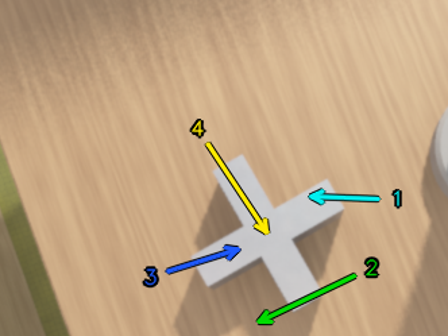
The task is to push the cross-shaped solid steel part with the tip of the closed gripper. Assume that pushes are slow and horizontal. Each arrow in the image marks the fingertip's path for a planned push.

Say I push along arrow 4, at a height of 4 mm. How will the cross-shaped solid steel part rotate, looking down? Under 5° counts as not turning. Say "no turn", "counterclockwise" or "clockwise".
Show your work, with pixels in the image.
The push goes from (208, 144) to (266, 231).
In the image, it goes mostly down.
The center of mass is at (268, 236).
The push's line passes through the center of mass.
Pushing down, through the center of mass, slides it with almost no turn.
Answer: no turn
